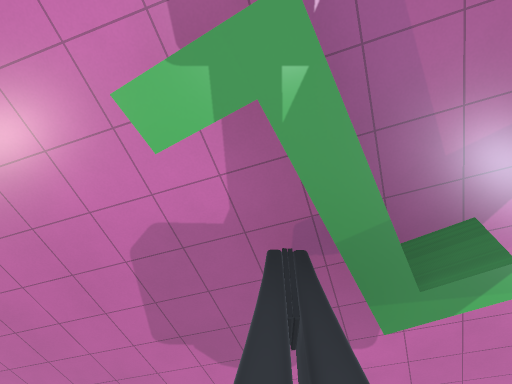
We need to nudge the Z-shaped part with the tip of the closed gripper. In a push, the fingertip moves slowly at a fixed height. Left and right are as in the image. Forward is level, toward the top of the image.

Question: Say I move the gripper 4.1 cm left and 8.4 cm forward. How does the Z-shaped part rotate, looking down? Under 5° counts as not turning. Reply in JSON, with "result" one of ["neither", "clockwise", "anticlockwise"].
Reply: {"result": "clockwise"}

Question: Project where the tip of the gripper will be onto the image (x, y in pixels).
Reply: (142, 18)

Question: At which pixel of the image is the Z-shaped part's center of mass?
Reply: (344, 191)

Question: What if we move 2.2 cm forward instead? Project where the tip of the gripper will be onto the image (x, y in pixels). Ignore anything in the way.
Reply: (289, 217)

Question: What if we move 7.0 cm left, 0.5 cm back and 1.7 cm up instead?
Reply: (90, 305)
